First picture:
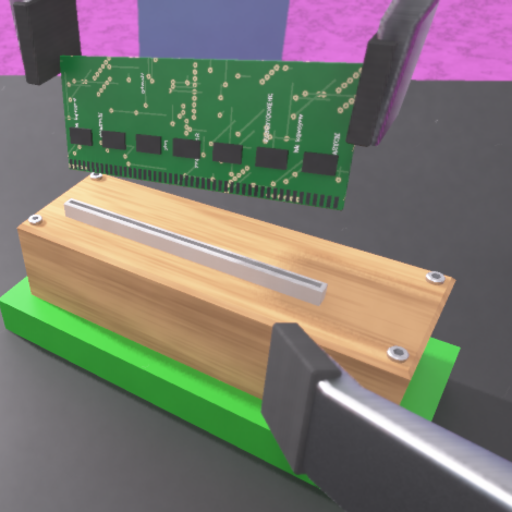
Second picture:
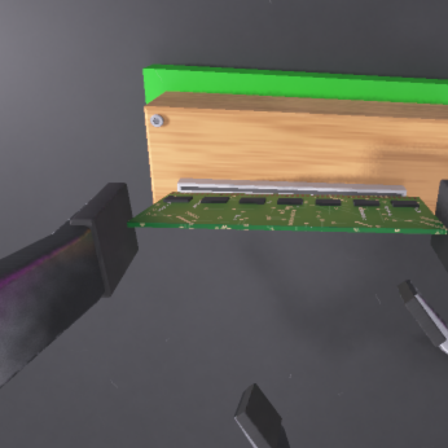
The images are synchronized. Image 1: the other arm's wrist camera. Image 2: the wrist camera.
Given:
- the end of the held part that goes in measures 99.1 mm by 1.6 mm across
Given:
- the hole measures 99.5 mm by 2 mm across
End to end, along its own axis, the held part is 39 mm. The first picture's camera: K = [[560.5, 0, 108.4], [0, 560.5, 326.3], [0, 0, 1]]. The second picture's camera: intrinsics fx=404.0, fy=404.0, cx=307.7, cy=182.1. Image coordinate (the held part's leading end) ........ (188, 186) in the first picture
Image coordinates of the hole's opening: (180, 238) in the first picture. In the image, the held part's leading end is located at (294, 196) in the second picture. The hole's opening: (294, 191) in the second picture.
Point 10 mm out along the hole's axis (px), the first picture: (181, 213)
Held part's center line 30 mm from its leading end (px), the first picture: (190, 90)
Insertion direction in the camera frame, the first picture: [0.07, 0.72, 0.69]
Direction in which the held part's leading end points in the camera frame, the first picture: [0.05, 0.85, 0.53]
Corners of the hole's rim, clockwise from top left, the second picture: (185, 186), (399, 193), (398, 197), (185, 190)
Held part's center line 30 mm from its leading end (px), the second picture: (287, 219)
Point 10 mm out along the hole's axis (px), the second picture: (294, 201)
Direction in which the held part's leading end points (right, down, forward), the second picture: [0.04, -0.23, 0.97]
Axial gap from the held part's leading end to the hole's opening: 16.9 mm
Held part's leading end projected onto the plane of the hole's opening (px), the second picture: (293, 179)
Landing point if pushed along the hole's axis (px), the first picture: (187, 229)
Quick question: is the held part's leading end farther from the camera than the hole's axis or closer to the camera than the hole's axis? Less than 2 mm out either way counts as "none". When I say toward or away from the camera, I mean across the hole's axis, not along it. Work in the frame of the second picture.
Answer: Closer
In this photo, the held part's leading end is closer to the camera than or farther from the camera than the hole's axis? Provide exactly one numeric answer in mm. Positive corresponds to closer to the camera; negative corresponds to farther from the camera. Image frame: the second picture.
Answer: 5.9
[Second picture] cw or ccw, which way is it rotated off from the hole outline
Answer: ccw
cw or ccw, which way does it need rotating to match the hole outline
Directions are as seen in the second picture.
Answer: cw
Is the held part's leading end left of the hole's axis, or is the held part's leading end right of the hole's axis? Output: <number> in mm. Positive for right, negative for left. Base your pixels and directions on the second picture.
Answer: -0.2
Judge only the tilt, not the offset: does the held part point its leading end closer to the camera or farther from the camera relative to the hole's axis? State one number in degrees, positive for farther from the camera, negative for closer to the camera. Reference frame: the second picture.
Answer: 10
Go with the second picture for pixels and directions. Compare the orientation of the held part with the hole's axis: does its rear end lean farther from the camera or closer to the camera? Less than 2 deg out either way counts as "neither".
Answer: Closer
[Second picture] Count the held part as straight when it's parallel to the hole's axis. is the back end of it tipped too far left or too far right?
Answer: left
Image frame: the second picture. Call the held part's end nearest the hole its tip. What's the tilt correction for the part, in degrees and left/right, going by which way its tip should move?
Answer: 5° left
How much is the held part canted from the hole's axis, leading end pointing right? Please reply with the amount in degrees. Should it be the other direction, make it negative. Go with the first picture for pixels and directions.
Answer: 0
